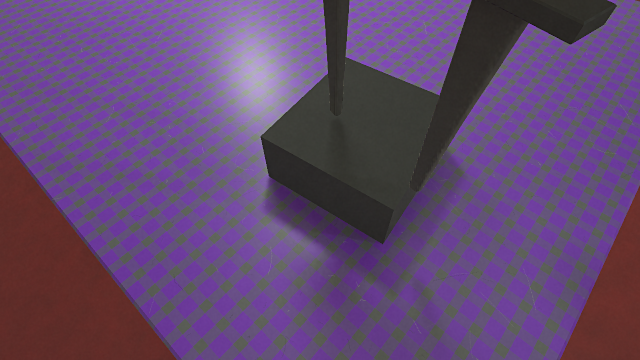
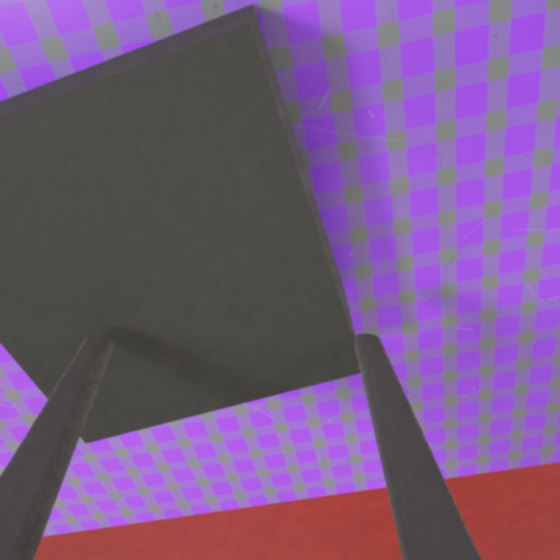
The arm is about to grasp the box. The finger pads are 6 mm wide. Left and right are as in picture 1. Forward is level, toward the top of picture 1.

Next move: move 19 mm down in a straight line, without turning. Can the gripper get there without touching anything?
No.
